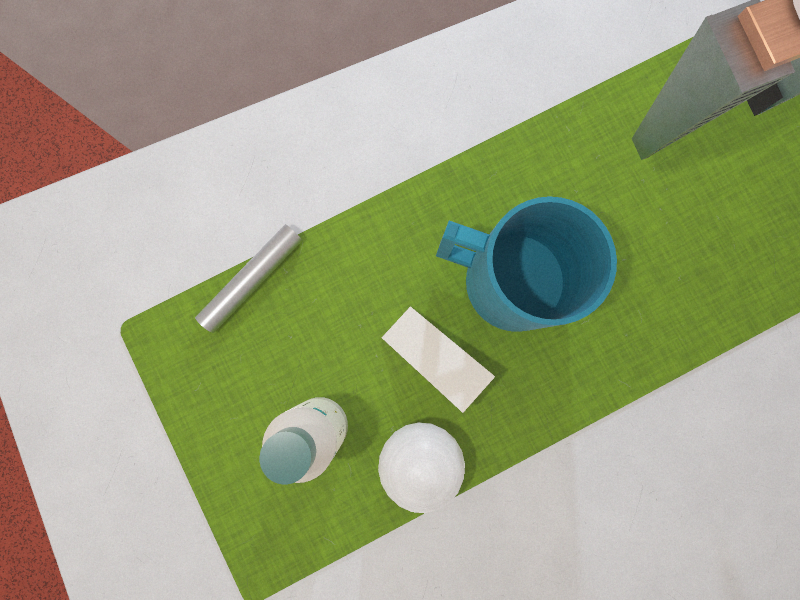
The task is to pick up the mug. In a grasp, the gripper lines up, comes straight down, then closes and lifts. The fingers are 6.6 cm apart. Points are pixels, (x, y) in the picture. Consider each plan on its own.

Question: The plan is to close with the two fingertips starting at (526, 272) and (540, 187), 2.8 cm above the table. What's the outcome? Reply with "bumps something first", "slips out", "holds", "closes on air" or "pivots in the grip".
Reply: holds

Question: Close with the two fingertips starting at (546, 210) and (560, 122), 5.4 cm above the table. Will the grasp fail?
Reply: Yes.

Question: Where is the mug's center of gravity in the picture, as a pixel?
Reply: (520, 270)

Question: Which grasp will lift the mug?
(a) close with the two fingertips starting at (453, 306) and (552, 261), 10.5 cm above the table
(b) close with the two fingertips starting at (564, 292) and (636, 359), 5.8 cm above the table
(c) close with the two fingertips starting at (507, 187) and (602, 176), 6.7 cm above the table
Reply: (b)

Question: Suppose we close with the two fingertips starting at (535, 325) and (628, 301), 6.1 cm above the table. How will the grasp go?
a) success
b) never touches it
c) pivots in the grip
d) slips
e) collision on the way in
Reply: e

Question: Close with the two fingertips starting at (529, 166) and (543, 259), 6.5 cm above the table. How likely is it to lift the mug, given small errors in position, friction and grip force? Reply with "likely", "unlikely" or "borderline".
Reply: likely
